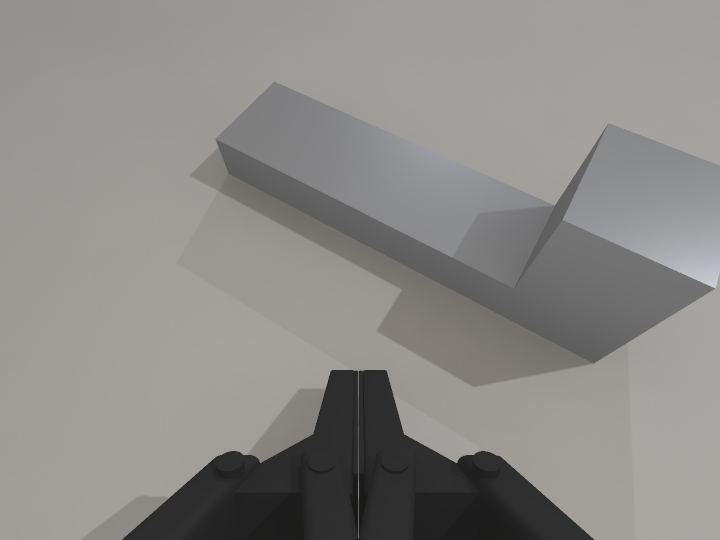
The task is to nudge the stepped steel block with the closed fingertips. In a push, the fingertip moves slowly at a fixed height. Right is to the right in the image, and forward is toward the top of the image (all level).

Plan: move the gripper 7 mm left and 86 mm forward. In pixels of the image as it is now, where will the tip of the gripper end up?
(337, 135)

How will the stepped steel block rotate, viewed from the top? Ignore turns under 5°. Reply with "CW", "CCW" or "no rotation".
CW

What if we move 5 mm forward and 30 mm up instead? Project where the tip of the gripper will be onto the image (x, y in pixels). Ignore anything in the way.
(360, 335)

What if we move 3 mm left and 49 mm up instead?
(337, 322)
